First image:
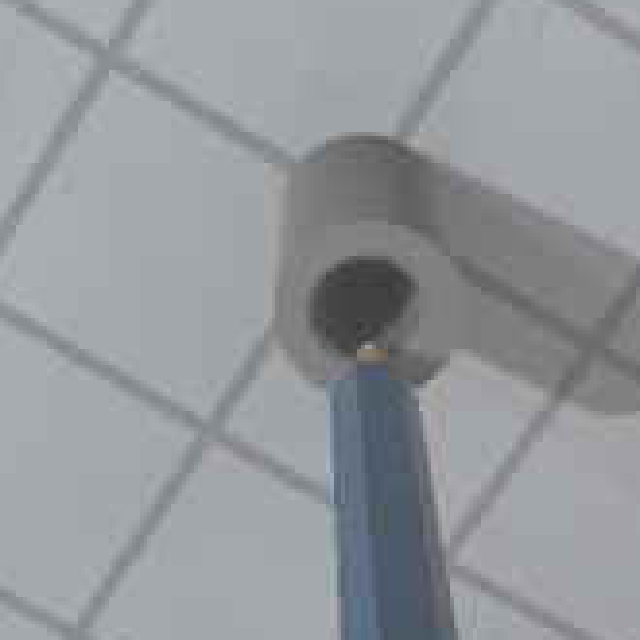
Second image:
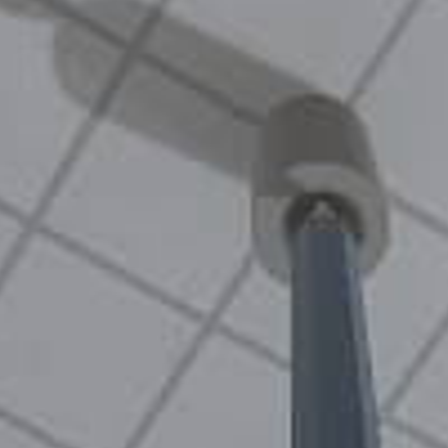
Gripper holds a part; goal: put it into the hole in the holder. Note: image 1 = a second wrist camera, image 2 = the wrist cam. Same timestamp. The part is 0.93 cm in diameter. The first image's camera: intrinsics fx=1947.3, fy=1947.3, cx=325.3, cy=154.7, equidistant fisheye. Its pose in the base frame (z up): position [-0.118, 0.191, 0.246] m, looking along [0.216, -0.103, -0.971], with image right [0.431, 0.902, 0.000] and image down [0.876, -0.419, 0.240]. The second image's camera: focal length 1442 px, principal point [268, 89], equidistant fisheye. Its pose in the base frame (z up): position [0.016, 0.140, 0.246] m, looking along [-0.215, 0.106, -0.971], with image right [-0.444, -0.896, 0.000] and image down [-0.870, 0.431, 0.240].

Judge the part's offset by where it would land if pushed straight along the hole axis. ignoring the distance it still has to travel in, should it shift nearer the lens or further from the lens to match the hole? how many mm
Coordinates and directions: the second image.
further from the lens, 4 mm
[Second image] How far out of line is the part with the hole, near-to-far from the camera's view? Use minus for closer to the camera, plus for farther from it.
-4 mm
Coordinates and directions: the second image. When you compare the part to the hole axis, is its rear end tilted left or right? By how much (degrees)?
1° left
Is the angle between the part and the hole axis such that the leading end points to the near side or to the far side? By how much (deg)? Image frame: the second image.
1° to the near side
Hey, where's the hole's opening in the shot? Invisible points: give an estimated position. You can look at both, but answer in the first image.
[369, 312]
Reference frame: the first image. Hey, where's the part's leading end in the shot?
[368, 346]
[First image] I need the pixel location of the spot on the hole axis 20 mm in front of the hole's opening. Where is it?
[373, 374]
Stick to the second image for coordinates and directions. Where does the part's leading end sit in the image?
[321, 205]
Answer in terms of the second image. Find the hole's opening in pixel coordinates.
[320, 229]
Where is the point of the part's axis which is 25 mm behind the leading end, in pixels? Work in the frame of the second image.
[325, 266]
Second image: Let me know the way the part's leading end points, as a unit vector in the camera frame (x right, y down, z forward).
[0.01, -0.26, 0.97]
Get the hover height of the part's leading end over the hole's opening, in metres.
0.000
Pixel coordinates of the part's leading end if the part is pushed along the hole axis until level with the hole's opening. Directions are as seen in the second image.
[321, 204]
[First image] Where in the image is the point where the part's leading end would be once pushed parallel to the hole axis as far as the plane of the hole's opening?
[368, 346]
